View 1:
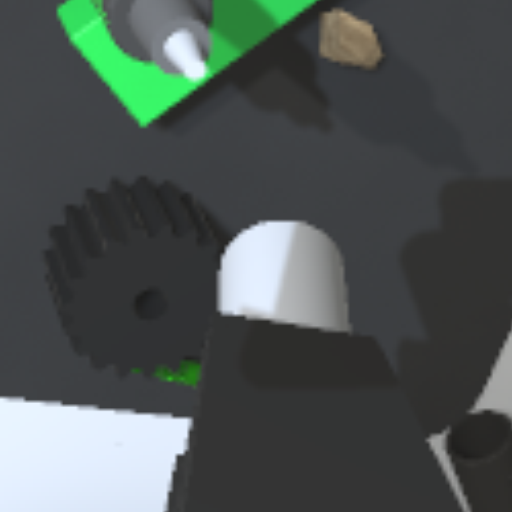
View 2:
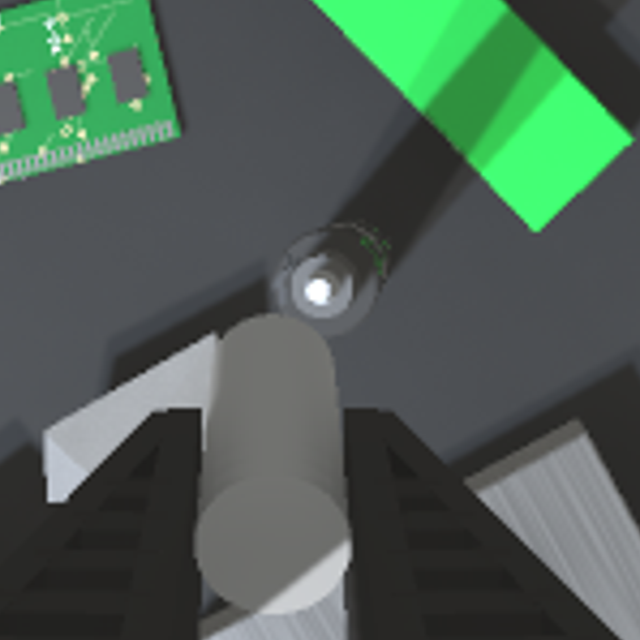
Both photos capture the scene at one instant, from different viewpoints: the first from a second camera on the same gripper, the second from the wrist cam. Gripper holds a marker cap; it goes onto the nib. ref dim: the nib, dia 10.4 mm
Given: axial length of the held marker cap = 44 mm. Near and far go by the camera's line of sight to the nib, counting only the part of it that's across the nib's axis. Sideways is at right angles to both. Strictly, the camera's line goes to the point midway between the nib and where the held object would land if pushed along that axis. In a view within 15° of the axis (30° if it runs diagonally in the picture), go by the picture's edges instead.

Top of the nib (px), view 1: (195, 70)
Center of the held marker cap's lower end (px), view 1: (281, 270)
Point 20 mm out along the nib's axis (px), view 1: (233, 131)
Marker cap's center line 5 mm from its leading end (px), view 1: (283, 296)
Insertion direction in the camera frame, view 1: [-0.27, -0.50, 0.82]
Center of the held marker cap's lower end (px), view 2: (272, 372)
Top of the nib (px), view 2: (318, 290)
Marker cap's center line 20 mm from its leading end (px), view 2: (272, 441)
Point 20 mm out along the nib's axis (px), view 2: (309, 298)
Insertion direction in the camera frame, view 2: [0.09, -0.08, 0.99]
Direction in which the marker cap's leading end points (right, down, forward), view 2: [0.00, -0.33, 0.94]
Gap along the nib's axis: 58.8 mm
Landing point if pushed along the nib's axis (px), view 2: (307, 329)
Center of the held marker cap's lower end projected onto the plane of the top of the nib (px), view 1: (158, 57)

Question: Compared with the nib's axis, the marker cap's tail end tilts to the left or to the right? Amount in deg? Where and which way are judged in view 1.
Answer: 15 degrees left

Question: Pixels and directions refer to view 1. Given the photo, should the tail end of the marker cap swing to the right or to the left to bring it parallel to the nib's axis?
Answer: Right

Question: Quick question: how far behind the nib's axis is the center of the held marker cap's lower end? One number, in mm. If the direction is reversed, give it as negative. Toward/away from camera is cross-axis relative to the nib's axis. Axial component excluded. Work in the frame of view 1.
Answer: -4.8

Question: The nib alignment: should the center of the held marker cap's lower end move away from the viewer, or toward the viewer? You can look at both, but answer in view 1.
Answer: Away

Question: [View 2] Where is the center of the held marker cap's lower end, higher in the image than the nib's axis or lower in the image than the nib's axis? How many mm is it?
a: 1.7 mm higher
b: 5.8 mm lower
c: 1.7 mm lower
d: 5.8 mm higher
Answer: b
